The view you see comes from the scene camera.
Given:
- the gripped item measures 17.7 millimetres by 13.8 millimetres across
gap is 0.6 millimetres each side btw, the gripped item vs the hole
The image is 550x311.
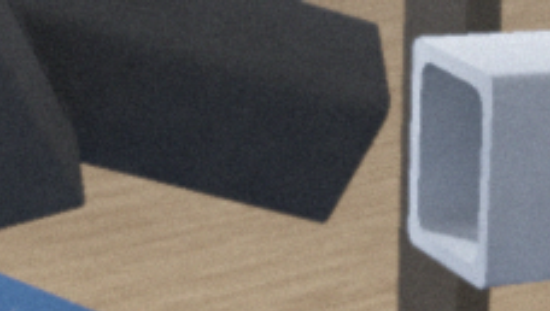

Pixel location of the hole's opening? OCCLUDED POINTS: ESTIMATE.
(449, 162)
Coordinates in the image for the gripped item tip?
(349, 124)
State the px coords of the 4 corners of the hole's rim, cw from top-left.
(421, 57), (484, 90), (477, 268), (416, 228)
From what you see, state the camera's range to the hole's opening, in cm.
25.7 cm
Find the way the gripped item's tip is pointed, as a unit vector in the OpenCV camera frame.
[0.85, 0.16, 0.50]
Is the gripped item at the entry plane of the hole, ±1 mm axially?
No
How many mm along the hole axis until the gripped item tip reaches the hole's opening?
12 mm
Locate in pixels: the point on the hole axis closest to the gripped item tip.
(340, 171)
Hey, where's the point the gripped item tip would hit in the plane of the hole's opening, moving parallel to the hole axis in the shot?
(459, 116)
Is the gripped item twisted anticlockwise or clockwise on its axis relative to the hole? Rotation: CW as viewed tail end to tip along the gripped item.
Clockwise
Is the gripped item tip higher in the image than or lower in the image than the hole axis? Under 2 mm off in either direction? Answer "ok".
Higher
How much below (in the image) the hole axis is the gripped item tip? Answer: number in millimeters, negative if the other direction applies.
-5
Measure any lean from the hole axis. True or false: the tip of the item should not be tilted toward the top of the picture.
False
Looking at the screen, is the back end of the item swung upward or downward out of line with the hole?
upward
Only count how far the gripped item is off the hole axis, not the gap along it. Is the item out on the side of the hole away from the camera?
No
